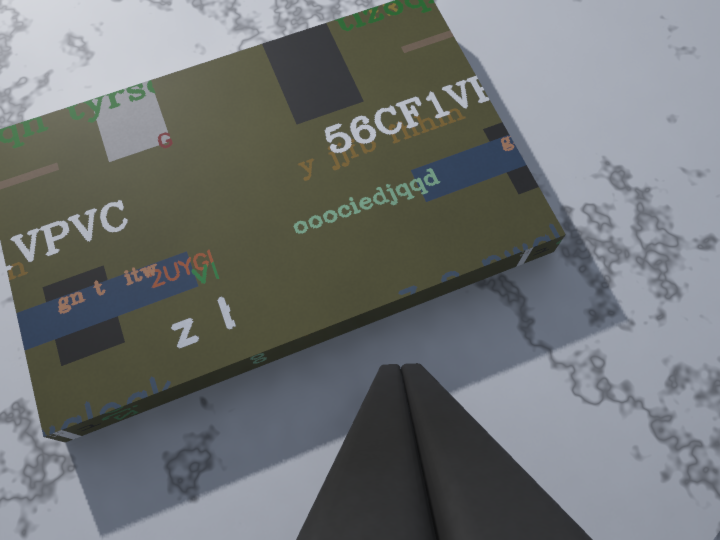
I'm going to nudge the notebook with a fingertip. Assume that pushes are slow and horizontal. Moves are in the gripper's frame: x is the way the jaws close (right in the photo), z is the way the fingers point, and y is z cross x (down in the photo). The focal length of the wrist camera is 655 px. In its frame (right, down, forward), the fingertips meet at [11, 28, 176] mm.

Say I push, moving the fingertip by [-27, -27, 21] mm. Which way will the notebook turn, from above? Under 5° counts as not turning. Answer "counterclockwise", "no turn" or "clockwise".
no turn
